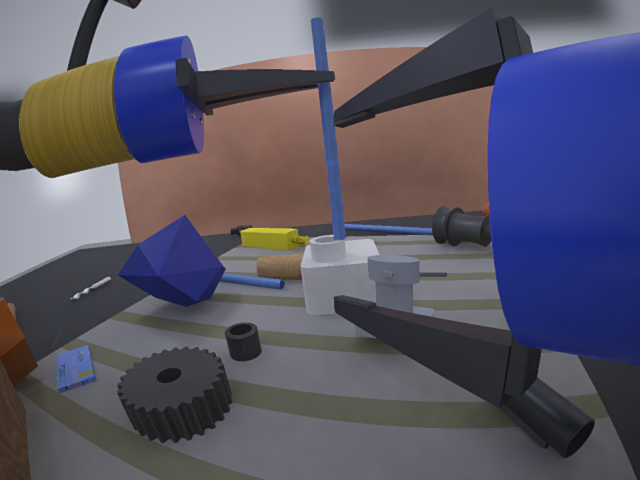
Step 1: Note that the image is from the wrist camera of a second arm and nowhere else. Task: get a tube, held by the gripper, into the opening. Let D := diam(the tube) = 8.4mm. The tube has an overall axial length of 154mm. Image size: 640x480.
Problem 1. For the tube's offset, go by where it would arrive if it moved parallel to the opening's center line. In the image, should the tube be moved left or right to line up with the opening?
Left
